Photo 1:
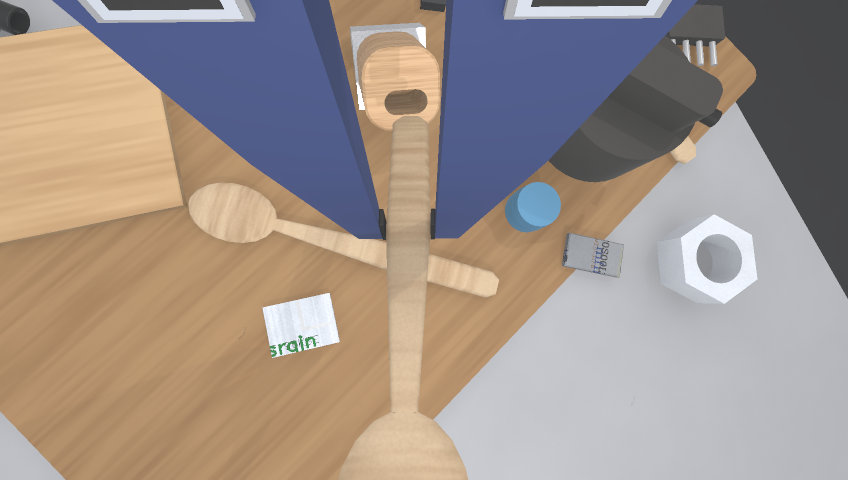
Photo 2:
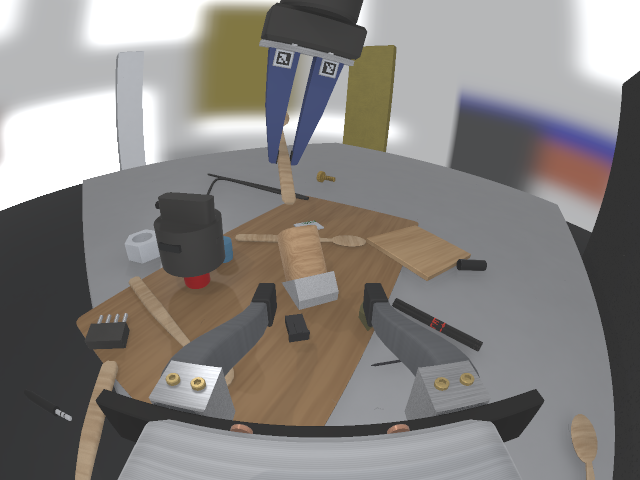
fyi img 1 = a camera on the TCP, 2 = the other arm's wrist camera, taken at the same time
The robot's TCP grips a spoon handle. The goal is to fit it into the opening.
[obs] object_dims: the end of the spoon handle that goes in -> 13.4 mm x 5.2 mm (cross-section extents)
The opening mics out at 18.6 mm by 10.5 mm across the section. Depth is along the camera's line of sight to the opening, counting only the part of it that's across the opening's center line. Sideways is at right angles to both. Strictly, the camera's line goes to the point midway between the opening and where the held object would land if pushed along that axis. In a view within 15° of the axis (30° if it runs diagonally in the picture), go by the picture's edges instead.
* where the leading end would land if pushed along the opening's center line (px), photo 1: (401, 100)
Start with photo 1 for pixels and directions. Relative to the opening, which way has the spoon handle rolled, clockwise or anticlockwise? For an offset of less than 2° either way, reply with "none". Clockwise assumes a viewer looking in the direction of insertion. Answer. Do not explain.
none
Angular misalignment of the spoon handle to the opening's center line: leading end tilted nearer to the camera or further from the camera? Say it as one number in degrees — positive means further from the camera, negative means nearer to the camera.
-11
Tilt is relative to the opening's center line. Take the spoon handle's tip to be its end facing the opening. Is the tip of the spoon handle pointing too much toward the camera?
Yes
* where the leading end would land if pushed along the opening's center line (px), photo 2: (295, 231)
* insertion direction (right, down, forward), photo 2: [0.22, 0.97, -0.13]
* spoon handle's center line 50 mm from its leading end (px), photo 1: (408, 212)
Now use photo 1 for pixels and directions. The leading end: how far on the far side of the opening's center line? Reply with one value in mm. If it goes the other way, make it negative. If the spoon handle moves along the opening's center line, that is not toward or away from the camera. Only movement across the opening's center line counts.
-1
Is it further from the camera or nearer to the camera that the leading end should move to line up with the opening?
further
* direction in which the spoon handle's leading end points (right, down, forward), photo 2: [0.17, 0.88, -0.44]
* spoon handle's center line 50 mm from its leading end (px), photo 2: (284, 163)
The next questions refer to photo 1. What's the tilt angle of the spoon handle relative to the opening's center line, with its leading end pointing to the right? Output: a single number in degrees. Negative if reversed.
+15
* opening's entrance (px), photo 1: (406, 102)
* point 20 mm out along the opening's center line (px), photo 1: (413, 116)
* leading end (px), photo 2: (289, 203)
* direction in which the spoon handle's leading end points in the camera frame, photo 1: [-0.01, -0.74, 0.67]
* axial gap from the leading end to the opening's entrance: 27 mm
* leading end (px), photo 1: (410, 119)
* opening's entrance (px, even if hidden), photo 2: (293, 232)
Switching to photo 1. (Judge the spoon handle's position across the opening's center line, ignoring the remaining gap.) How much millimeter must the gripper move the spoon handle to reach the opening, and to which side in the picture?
2 mm to the right
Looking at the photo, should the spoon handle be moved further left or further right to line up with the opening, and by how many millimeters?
Further right, 2 mm
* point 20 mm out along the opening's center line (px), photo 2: (288, 210)
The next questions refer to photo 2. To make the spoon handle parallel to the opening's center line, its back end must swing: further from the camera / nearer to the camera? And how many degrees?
nearer, 19°
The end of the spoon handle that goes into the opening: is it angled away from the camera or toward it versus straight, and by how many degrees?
Toward the camera, 19°
